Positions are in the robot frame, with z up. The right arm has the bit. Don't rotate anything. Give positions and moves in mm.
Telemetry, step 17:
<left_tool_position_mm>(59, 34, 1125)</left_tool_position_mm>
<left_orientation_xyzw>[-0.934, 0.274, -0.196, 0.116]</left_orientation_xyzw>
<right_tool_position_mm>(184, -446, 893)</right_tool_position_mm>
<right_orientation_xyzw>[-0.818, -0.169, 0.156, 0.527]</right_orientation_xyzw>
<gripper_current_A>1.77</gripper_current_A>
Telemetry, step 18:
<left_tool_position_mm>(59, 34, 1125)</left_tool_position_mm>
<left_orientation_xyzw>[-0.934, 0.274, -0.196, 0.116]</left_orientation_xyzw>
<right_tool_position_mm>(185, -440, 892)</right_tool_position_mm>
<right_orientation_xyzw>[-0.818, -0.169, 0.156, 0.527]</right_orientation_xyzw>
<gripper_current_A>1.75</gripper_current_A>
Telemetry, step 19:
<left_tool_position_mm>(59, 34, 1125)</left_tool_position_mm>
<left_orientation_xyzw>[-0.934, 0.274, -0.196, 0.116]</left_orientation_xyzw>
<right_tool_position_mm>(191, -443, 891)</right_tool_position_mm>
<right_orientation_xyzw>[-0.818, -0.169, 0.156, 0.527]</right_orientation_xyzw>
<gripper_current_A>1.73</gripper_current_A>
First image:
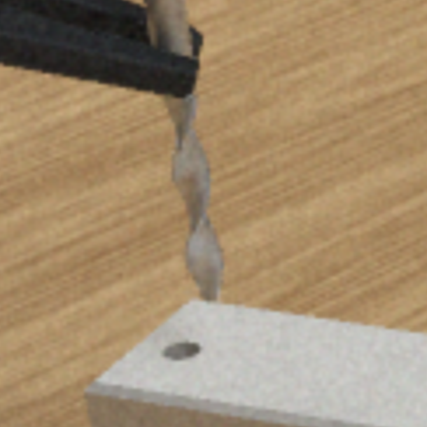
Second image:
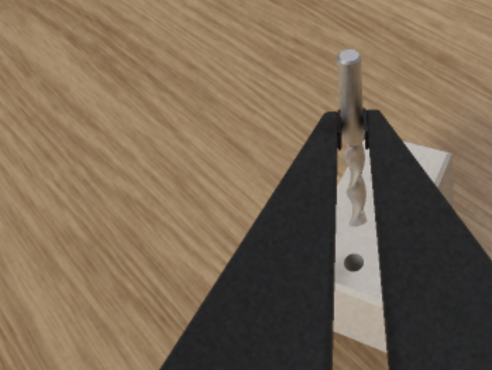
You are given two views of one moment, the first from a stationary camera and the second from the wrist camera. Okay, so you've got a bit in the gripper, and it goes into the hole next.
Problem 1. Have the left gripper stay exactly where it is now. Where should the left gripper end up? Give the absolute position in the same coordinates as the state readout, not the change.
(59, 34, 1125)
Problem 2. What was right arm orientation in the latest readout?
[-0.818, -0.169, 0.156, 0.527]
